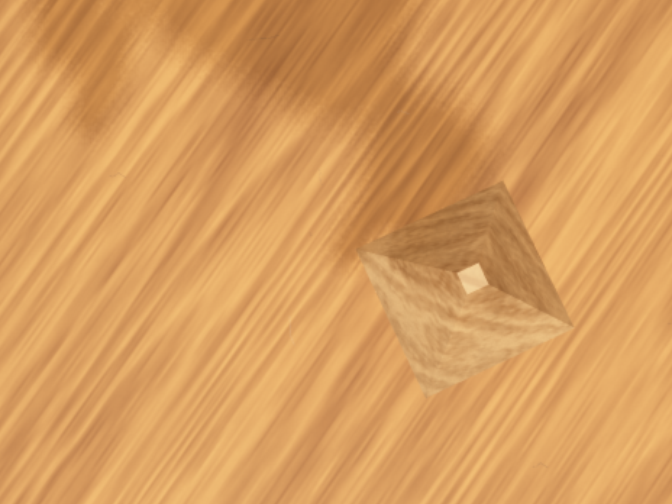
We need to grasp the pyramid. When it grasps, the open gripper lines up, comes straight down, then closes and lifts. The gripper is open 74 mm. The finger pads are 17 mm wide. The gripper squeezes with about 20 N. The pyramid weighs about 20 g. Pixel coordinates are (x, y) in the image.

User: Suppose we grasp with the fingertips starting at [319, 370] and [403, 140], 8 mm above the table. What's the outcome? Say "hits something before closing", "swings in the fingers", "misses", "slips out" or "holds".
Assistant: slips out
